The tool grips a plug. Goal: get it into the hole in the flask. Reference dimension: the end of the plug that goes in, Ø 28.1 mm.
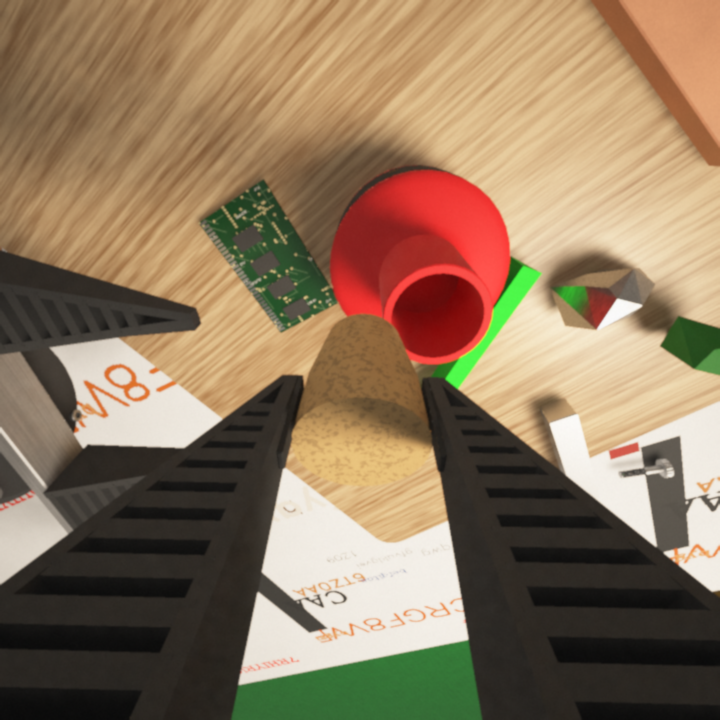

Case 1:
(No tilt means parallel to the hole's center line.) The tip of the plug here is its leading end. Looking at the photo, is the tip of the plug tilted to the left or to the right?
To the right.
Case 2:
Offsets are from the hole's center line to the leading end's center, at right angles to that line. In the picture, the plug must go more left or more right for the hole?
More right
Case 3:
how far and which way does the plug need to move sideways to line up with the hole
23.0 mm right
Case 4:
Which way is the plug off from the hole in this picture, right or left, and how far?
Left, 23.0 mm
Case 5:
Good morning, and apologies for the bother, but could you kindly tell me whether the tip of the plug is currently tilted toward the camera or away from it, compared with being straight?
Toward
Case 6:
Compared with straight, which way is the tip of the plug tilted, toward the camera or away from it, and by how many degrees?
Toward the camera, 7.5°
